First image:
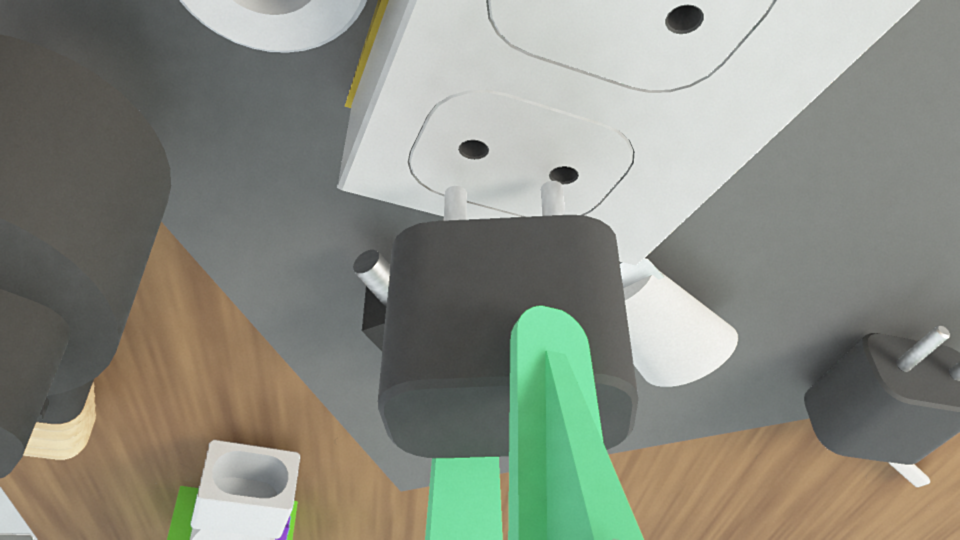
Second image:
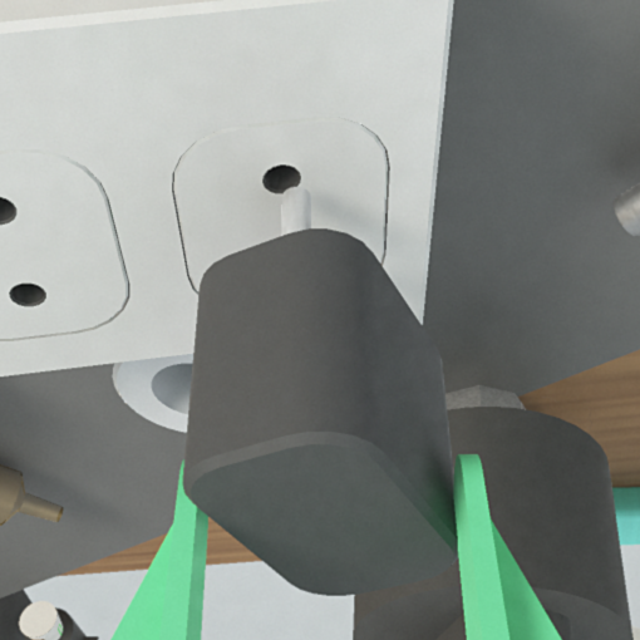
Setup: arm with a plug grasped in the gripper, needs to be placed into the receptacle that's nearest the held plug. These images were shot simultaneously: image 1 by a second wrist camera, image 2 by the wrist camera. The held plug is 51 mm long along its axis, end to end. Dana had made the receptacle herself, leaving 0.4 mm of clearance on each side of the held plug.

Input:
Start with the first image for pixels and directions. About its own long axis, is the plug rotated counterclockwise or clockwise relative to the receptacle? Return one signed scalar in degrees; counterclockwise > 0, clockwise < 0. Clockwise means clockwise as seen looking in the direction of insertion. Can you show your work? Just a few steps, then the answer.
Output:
Across its tip, its midline runs from (445, 192) to (562, 186)
Matched to the receptacle, that would run from (448, 174) to (556, 203)
So it's rolled about 25° counterclockwise
Answer: 25

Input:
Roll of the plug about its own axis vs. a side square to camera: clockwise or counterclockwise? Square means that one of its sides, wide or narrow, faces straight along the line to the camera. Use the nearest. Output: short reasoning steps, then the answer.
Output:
Across its tip, its midline runs from (445, 192) to (562, 186)
Square to the camera, that would run from (445, 190) to (562, 187)
So it's rolled about 2° counterclockwise
Answer: counterclockwise

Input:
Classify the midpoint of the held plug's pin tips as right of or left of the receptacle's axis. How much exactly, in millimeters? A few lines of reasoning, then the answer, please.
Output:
Tip at (503, 189), receptacle at (519, 162)
Gap along the axis ≈ 2.5 mm
Pushed straight in, it lands at (504, 179)
Its miss has a component of 15.0 px left
Scale that way ≈ 5.09 px/mm
Offset = 15.0 / 5.09 = 2.9 mm
Answer: left, 2.9 mm

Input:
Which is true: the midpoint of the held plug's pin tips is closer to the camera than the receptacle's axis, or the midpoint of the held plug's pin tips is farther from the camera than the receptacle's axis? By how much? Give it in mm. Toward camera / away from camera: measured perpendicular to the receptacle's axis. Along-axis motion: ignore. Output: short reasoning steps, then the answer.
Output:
The first image: tip at (503, 189), receptacle at (519, 162)
The second image: tip at (324, 234), receptacle at (284, 224)
Let g be the gap along the axis, d the offset away from the first image's camera, and s the offset to the right in the first image
s ≈ -2.9 mm
In the first image it looks 5.2 mm out along the axis: 0.78 g + 0.63 d + 0.01 s = 5.2
In the second image it looks 5.9 mm across the axis (right is positive): 0.95 d - 0.3 s = 5.9
Solving: g = 2.4 mm, d = 5.3 mm
Answer: farther, 5.3 mm

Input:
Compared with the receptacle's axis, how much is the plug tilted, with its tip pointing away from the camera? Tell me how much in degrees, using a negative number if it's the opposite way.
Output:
7

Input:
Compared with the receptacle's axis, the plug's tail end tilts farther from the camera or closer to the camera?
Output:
closer

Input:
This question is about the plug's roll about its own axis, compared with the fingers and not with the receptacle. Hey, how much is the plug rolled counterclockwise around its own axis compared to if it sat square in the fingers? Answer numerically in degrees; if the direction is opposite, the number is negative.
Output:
25

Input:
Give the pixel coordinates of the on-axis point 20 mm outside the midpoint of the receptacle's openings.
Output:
(517, 249)

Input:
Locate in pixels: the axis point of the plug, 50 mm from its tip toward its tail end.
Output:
(508, 415)

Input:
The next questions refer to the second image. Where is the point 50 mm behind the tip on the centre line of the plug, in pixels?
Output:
(329, 519)

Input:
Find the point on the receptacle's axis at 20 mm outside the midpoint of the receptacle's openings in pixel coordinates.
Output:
(300, 321)

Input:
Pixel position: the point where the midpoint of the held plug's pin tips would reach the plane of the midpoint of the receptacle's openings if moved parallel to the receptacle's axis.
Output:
(322, 223)
